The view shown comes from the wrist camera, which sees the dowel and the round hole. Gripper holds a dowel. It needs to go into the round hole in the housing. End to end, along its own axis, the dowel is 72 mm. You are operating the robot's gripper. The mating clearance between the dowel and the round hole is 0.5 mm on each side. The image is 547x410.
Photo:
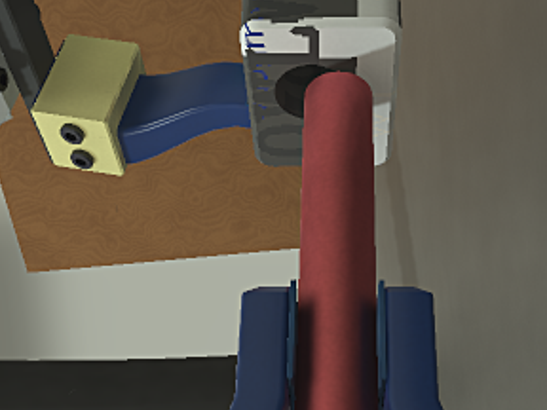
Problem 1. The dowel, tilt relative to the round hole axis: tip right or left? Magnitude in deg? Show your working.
Tip at x=338, y=91
50 mm back along its center line: x=336, y=350
If it were straight, that would be at x=339, y=351
The difference has a component of 3.0 px left
At about 7.0 px/mm, that's 3.0 / 7.0 = 0.4 mm
Its back end leans asin(0.4 / 50) = 0° that way
=> 0°
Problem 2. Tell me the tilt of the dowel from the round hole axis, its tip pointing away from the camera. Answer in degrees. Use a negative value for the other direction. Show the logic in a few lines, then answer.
Tip at x=338, y=91
50 mm back along its center line: x=336, y=350
If it were straight, that would be at x=339, y=351
The difference has a component of 0.8 px closer to the camera
At about 3.31 px/mm, that's 0.8 / 3.31 = 0.2 mm
Its back end leans asin(0.2 / 50) = 0° that way
=> 0
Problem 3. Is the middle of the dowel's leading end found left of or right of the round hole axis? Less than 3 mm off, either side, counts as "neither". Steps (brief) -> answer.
Tip at x=338, y=91, round hole at x=311, y=93
Gap along the axis ≈ 0.2 mm
Pushed straight in, it lands at x=338, y=91
Its miss has a component of 27.5 px right
Scale that way ≈ 5.88 px/mm
Offset = 27.5 / 5.88 = 4.7 mm
=> right
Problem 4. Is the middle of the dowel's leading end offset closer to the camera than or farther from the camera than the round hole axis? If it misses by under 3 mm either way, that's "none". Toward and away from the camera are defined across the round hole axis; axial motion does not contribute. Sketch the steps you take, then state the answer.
Tip at x=338, y=91, round hole at x=311, y=93
Gap along the axis ≈ 0.2 mm
Pushed straight in, it lands at x=338, y=91
Its miss has a component of 2.1 px closer to the camera
Scale that way ≈ 4.39 px/mm
Offset = 2.1 / 4.39 = 0.5 mm
=> none
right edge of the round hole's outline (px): x=347, y=93
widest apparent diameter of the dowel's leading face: 52 px
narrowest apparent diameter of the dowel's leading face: 39 px
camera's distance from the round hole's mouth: 15.1 cm
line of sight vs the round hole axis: 45°
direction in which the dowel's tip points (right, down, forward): [0.02, -0.89, 0.45]
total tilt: 1°
